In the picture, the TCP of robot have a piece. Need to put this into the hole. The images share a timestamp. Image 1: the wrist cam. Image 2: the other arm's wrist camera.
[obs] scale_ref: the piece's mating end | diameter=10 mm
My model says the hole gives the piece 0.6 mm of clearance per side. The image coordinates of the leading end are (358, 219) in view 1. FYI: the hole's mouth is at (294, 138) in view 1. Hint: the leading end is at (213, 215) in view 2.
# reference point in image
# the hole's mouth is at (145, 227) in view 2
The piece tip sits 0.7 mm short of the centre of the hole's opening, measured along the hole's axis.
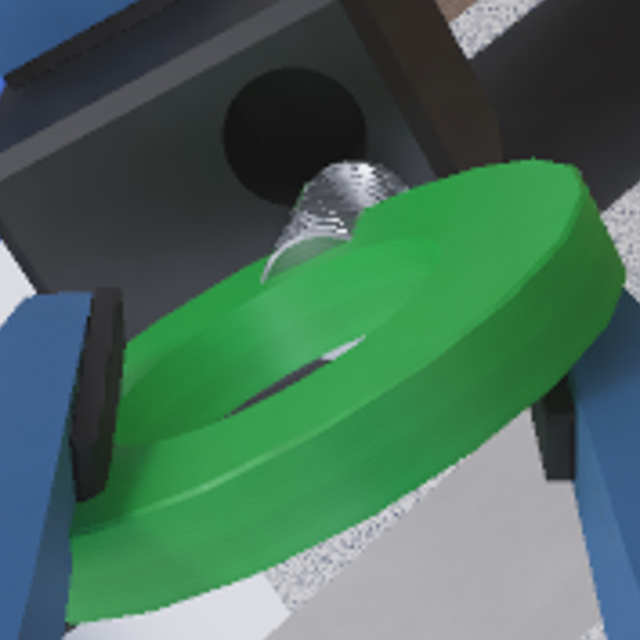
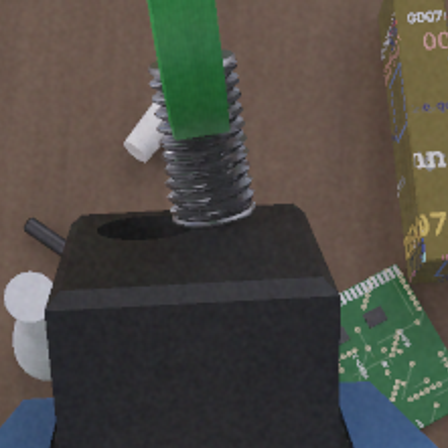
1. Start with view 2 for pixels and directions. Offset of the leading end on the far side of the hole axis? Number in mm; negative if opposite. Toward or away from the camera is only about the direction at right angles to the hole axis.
1
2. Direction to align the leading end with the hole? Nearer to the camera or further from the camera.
nearer
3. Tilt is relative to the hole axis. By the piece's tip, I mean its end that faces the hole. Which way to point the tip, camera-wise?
Toward the camera.
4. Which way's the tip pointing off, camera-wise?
Away from the camera.
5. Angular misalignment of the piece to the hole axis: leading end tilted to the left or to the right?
right
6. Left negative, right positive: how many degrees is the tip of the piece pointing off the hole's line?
6°
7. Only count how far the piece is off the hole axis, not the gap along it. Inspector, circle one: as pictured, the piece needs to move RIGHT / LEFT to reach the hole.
Left
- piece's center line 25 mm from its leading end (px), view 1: (310, 336)
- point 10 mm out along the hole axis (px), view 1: (289, 184)
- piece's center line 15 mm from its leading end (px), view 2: (194, 83)
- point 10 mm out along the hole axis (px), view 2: (139, 138)
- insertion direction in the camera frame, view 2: [0.05, 0.90, 0.44]
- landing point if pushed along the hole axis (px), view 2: (213, 221)
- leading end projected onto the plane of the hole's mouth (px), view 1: (359, 215)
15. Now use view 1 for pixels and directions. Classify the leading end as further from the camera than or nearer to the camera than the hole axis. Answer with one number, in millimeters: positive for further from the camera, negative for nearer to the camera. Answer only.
6
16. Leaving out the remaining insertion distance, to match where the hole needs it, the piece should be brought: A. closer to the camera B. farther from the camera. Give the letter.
A
